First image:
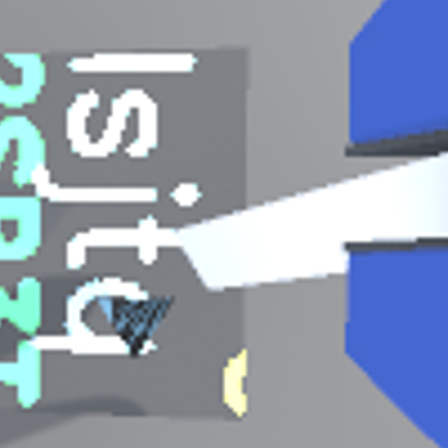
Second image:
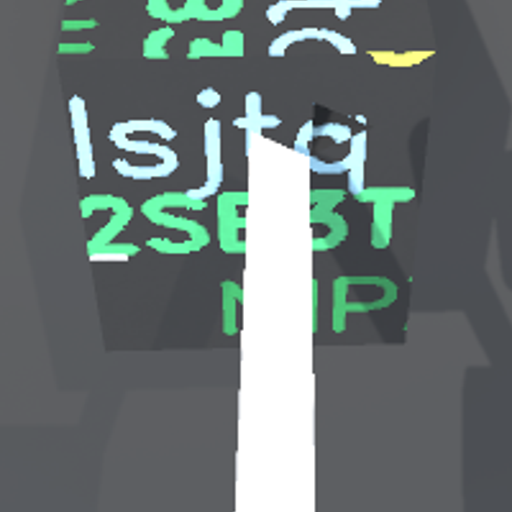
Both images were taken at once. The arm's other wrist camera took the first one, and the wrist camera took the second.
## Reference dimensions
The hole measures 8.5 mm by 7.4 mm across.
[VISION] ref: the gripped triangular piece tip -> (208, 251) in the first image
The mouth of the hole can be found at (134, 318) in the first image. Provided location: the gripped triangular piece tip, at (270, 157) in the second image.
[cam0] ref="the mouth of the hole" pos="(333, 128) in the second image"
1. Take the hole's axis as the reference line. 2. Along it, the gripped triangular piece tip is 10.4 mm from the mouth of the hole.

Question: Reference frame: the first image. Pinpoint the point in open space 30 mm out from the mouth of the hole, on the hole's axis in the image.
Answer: (192, 324)

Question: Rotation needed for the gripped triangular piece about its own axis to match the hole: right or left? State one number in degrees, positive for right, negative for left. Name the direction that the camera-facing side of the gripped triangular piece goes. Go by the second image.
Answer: 0

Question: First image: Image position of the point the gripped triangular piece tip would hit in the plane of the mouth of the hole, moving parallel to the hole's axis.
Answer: (187, 253)

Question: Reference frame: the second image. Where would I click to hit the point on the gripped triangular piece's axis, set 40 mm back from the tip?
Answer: (264, 465)

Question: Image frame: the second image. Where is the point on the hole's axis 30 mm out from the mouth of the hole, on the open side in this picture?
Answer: (352, 330)

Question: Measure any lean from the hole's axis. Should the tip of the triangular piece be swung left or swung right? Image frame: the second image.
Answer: It should be swung left.

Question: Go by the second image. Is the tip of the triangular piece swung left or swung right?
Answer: It's swung right.

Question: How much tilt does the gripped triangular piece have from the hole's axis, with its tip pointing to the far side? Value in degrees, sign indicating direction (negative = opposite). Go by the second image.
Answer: 4

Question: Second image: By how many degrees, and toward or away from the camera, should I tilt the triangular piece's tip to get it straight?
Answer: 4 degrees, toward the camera.

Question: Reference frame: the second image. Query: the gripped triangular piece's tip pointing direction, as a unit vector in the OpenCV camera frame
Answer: [0.02, -0.62, 0.78]

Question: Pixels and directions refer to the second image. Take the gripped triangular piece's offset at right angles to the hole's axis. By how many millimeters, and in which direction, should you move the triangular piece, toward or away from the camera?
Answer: 5.9 mm away from the camera

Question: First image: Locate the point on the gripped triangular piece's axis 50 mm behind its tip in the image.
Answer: (424, 204)

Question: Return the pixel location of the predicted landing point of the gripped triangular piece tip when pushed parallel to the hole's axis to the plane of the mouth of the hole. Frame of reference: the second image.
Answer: (268, 95)

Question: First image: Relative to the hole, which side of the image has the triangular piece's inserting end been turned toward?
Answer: Left

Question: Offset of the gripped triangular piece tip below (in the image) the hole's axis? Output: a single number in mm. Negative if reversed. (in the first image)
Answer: -7.6

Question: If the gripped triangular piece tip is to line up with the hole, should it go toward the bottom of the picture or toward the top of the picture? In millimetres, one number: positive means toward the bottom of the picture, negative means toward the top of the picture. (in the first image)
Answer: 7.6
